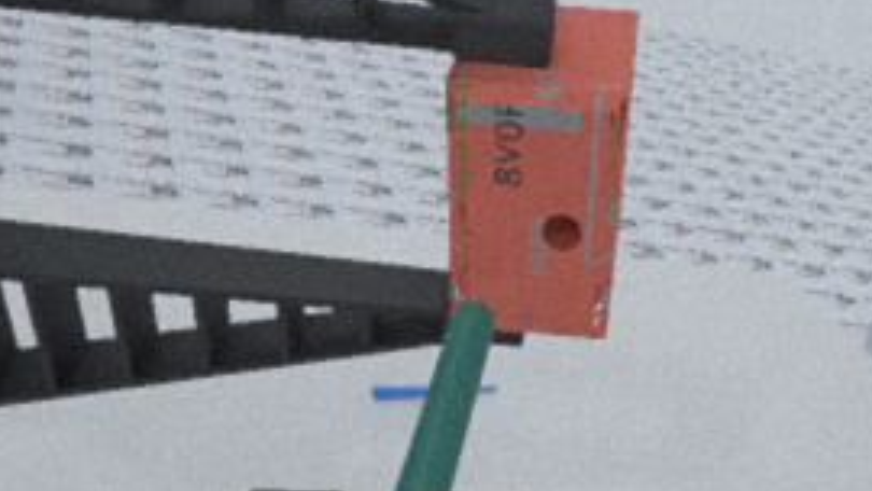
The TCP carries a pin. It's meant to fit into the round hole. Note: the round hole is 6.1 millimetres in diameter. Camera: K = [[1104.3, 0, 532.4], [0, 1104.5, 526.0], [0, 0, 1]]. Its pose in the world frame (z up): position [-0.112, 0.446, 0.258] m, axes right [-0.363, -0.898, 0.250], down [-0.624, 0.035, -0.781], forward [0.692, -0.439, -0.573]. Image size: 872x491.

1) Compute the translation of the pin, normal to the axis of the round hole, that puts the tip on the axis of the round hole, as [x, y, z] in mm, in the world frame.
[-4.1, -7.9, 0.6]

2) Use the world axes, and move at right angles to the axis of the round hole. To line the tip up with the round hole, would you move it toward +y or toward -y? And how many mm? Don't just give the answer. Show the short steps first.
Move to the right ≈ 8.9 mm, along [-0.46, -0.89, 0.02]
Move further from the camera ≈ -0.5 mm, along [0.12, -0.08, -0.99]
y: 8.9 × -0.89 + -0.5 × -0.08 = -7.9 mm
Final answer: -y, 7.9 mm

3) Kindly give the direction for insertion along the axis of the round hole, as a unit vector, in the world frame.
[0.88, -0.45, 0.14]

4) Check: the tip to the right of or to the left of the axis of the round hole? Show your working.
Tip at (474, 319), round hole at (561, 232)
Gap along the axis ≈ 27.4 mm
Pushed straight in, it lands at (503, 220)
Its miss has a component of 59.5 px to the left
Scale that way ≈ 6.69 px/mm
Offset = 59.5 / 6.69 = 8.9 mm
Final answer: left

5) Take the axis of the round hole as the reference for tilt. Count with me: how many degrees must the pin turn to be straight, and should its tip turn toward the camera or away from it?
2 degrees, toward the camera.

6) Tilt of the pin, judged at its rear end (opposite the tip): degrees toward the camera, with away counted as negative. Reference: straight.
2°

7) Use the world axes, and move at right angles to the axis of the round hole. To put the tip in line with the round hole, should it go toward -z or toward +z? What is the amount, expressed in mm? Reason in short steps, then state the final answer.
Move to the right ≈ 8.9 mm, along [-0.46, -0.89, 0.02]
Move further from the camera ≈ -0.5 mm, along [0.12, -0.08, -0.99]
z: 8.9 × 0.02 + -0.5 × -0.99 = 0.7 mm
Final answer: +z, 0.7 mm
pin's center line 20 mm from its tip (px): (448, 405)
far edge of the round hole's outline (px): (556, 250)
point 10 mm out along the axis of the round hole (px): (554, 266)
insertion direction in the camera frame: [0.12, -0.68, 0.73]
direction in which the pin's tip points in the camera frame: [0.11, -0.65, 0.75]
